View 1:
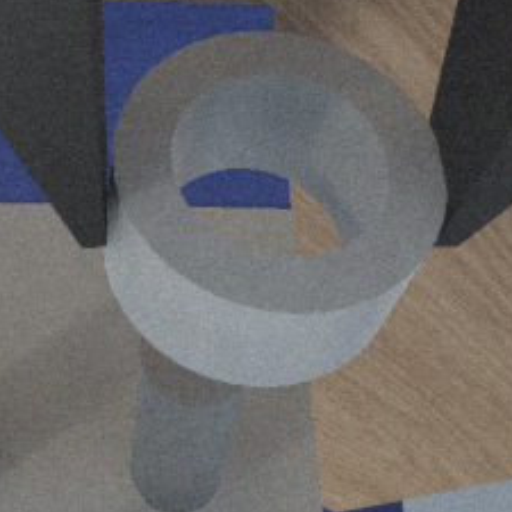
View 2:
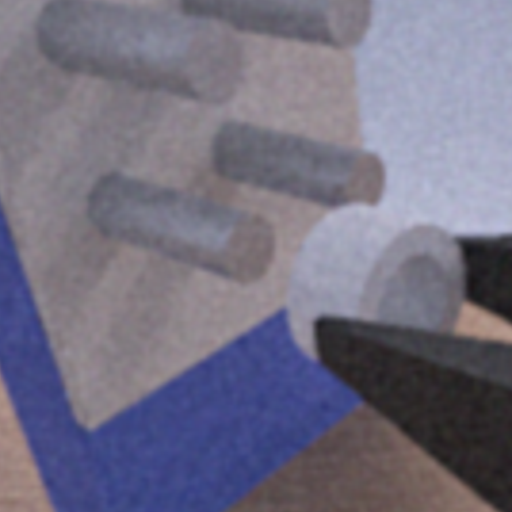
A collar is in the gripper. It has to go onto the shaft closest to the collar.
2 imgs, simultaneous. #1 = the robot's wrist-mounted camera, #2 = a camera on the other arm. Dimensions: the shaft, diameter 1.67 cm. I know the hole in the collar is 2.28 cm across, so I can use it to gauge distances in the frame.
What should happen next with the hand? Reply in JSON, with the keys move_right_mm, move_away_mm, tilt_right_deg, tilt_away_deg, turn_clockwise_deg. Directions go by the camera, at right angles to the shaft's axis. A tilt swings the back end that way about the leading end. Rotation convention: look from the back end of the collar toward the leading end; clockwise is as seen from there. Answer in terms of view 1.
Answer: {"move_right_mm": -4.0, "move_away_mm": 0.8, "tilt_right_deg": -3, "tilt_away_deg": 1, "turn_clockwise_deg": 0}
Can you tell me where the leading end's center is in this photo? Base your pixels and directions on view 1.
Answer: (249, 248)
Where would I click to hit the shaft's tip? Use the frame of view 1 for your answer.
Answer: (196, 352)
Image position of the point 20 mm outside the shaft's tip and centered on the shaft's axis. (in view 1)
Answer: (208, 286)
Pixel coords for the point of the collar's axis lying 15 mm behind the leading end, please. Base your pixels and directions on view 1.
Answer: (272, 182)
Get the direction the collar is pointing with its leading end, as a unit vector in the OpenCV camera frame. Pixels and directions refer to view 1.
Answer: [-0.05, 0.54, 0.84]
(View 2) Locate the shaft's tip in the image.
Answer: (251, 250)
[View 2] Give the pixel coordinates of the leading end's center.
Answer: (345, 285)
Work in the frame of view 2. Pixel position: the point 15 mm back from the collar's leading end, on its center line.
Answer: (397, 302)
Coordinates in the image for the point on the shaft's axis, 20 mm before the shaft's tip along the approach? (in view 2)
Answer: (314, 270)
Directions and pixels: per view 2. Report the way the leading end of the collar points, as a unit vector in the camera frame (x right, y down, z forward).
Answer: [-0.77, -0.33, 0.54]
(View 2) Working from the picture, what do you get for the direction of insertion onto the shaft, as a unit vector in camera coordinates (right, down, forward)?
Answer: [-0.80, -0.33, 0.50]
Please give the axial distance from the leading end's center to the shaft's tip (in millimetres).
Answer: 33 mm
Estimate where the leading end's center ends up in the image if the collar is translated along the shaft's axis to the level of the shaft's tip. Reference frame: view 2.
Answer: (239, 250)
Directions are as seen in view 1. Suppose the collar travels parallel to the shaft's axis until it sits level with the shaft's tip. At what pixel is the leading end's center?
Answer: (222, 363)
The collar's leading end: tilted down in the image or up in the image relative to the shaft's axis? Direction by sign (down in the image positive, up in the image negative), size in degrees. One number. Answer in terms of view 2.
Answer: 0.0
